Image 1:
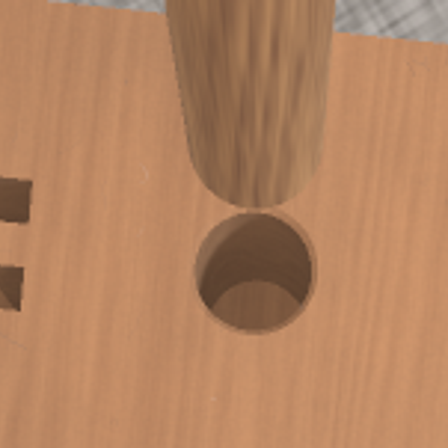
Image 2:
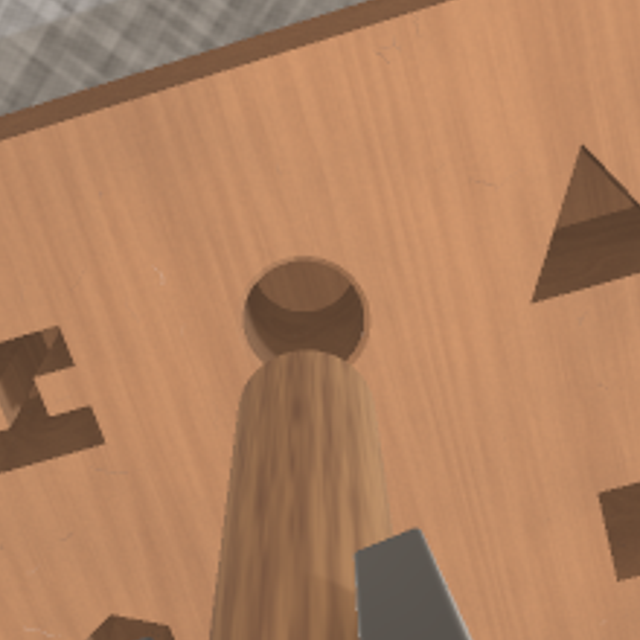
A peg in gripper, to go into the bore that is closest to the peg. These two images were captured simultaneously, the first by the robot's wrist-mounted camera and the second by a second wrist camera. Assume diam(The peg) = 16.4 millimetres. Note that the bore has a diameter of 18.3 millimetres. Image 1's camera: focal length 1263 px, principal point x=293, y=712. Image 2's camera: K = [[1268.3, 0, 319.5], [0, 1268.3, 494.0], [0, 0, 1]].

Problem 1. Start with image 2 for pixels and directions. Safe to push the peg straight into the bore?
Not yet. Shift the peg 2.0 mm farther from the camera. Then push it straight in.
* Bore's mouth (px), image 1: x=253, y=269
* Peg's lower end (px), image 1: x=255, y=140
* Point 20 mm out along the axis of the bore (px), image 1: x=250, y=223
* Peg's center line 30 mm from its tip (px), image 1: x=250, y=10
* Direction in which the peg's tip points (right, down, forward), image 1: [-0.01, -0.03, 1.00]
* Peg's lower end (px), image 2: x=306, y=415
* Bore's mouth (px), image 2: x=303, y=322
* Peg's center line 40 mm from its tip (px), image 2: x=308, y=580
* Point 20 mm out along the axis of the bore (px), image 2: x=303, y=367
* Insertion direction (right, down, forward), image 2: [-0.01, -0.43, 0.90]
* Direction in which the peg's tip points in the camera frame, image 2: [-0.01, -0.43, 0.90]
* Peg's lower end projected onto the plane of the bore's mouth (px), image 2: x=306, y=309
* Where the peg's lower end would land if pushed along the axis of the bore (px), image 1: x=260, y=258
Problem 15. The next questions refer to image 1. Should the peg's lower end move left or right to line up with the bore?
Left
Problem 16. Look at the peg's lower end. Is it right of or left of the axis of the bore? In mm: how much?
Right, 1.3 mm
